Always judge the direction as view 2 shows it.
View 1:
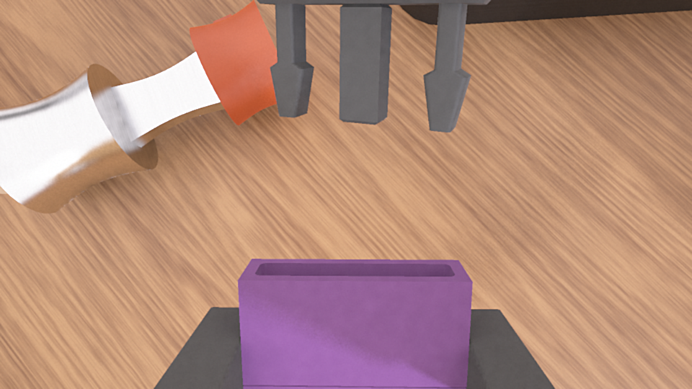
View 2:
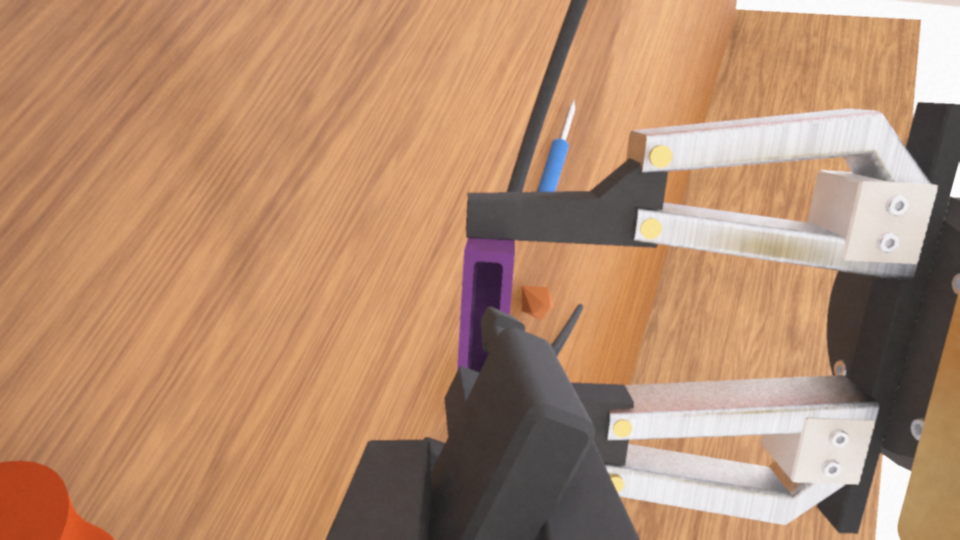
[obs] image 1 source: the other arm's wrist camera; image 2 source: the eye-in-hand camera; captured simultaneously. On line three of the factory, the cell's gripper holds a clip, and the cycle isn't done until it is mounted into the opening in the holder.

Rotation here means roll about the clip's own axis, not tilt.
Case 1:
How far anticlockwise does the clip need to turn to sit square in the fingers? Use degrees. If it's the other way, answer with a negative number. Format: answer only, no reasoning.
26
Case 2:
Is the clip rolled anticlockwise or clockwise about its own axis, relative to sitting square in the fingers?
Clockwise
